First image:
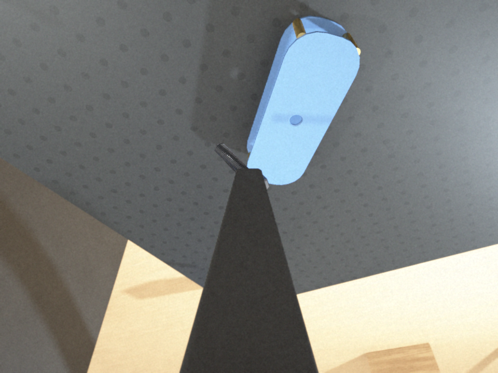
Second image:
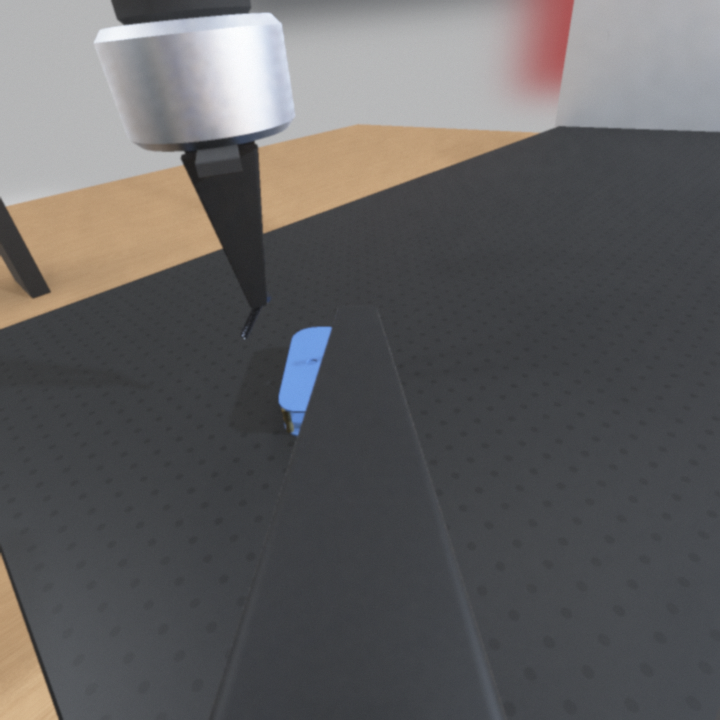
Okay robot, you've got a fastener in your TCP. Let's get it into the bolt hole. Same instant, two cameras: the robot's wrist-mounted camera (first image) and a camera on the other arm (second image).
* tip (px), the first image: (219, 147)
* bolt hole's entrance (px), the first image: (295, 120)
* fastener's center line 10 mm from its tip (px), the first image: (229, 158)
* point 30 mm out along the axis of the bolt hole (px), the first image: (302, 154)
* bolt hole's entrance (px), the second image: (311, 361)
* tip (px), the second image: (243, 336)
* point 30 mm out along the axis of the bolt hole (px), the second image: (305, 326)
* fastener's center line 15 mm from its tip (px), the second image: (252, 318)
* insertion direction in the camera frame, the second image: [0.08, 0.81, 0.58]
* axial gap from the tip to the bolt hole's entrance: 29.3 mm
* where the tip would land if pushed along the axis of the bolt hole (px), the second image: (253, 371)
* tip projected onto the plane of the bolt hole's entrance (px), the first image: (222, 114)

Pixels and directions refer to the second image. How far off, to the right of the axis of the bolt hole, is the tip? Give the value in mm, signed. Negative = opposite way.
-42.4

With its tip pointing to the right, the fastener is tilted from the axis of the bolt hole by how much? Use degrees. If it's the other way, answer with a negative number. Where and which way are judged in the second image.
-34

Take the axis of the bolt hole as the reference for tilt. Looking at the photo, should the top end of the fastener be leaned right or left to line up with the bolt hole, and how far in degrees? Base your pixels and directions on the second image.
Left, 34°
